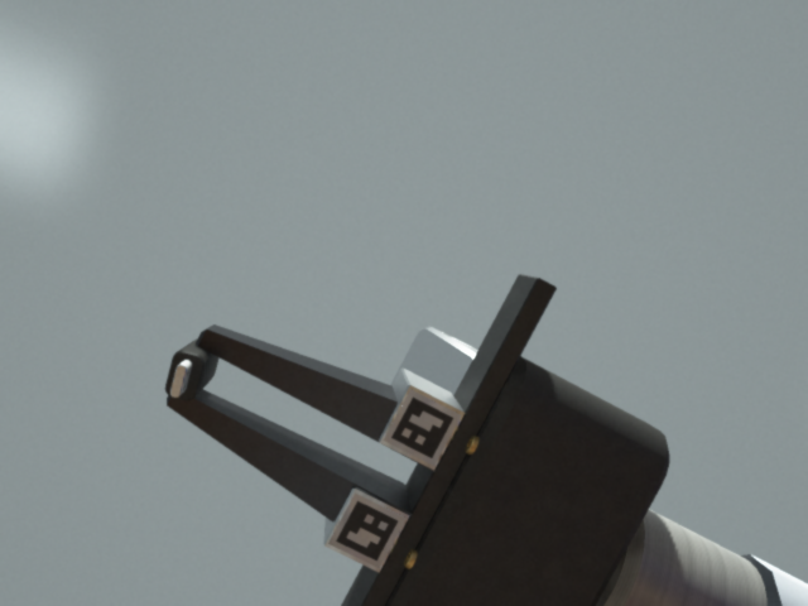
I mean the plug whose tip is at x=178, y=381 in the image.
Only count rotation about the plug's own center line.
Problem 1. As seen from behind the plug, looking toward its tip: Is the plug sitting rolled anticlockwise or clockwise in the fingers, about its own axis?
clockwise
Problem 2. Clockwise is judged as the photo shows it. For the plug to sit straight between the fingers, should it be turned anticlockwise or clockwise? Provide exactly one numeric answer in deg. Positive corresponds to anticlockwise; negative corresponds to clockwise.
-12.7
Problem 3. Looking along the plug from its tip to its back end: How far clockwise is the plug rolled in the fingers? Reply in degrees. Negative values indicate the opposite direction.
-12.7
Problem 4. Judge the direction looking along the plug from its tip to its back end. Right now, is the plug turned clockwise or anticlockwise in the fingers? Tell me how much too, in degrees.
anticlockwise, 12.7 deg
